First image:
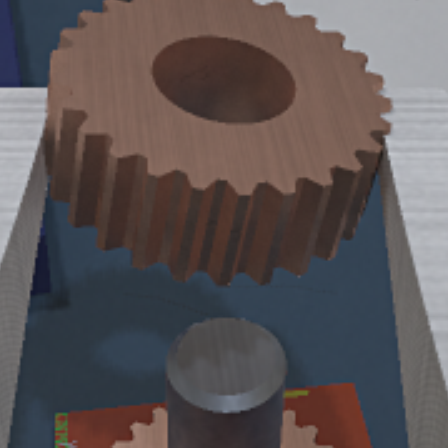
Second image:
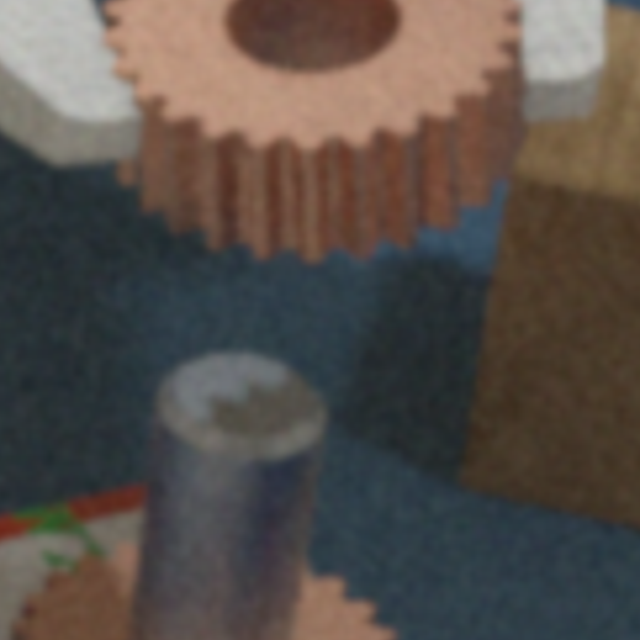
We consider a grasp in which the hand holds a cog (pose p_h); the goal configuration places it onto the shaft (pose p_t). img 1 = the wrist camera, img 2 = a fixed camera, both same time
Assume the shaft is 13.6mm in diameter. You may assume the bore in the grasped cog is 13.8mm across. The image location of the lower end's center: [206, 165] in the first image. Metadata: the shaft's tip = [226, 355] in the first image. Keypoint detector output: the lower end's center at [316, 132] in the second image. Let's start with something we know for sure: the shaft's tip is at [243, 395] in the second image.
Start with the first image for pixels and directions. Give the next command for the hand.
Swing the cog's top 9° to the left, pivoting on its lower end. Shift the cog 2.5 mm to the right and 1.6 mm nearer to the camera. Then slide it straight on.
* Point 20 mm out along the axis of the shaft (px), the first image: [229, 223]
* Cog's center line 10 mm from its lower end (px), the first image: [222, 85]
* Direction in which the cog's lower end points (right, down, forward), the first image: [-0.17, 0.81, 0.57]
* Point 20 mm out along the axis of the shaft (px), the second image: [270, 189]
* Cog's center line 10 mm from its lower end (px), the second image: [312, 29]
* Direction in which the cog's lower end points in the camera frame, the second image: [0.05, 0.81, 0.58]
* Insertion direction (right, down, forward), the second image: [-0.09, 0.84, 0.54]
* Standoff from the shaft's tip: 26.2 mm
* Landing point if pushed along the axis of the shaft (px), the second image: [279, 403]
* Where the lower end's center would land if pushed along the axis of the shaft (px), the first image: [204, 343]
